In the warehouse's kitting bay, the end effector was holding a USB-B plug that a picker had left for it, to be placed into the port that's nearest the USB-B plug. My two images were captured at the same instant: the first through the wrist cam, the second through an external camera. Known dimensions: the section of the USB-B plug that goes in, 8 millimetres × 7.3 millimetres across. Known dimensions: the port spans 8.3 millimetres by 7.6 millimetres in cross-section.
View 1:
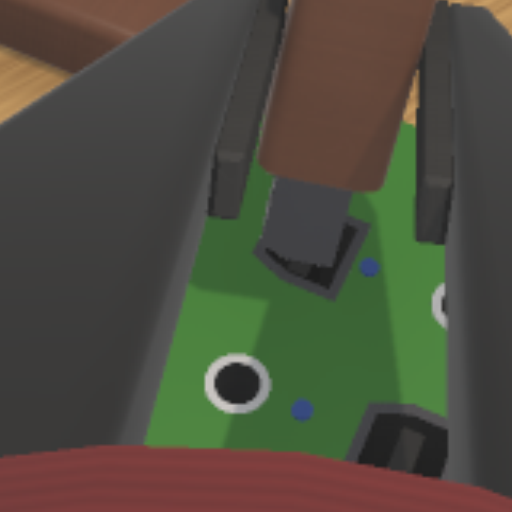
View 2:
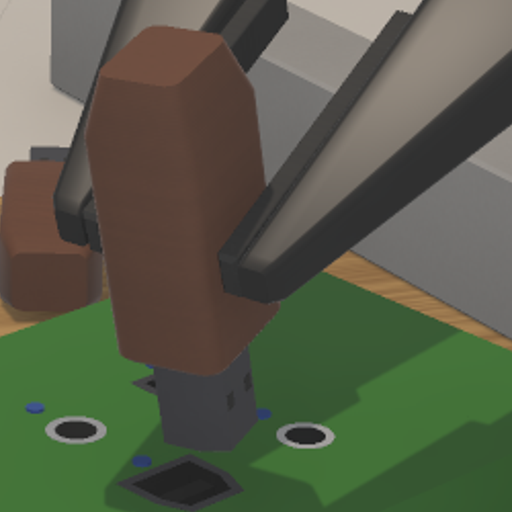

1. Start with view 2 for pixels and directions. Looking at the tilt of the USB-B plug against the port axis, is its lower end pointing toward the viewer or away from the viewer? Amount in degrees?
Away, 9 deg

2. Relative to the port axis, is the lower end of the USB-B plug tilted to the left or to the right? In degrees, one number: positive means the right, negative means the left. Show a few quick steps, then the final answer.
Lower end at [214, 430]
30 mm back along its center line: [178, 176]
If it were straight, that would be at [223, 155]
The difference has a component of 44.2 px to the left
At about 10.24 px/mm, that's 44.2 / 10.24 = 4.3 mm
Its back end leans asin(4.3 / 30) = 8° that way, so its lower end points to the right
So: +8

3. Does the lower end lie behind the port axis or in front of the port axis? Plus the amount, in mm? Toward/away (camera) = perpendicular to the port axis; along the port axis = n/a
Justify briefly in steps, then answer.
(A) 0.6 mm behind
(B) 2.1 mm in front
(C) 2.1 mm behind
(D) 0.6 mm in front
View 2: lower end at [214, 430], port at [185, 484]
View 1: lower end at [298, 234], port at [309, 244]
Let g be the gap along the axis, d the offset away from view 2's camera, and s the offset to the right in view 2
s ≈ 2.8 mm
In view 2 it looks 5.7 mm out along the axis: 0.89 g + 0.45 d = 5.7
In view 1 it looks 0.7 mm out along the axis: 0.61 g - 0.67 d - 0.42 s = 0.7
Solving: g = 5.4 mm, d = 2.1 mm
So: C

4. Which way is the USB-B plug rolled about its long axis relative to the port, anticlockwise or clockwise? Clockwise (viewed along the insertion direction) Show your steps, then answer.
Across its lower end, its midline runs from [183, 423] to [245, 437]
Matched to the port, that would run from [190, 418] to [239, 442]
So it's rolled about 16° anticlockwise
So: Anticlockwise
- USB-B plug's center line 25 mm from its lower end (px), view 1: [352, 28]
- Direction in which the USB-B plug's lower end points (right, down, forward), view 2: [0.12, 0.77, 0.63]
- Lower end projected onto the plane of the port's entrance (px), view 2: [212, 476]
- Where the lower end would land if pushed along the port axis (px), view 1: [292, 267]

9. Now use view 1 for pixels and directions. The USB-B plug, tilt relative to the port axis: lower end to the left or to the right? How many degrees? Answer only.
Left, 2 deg
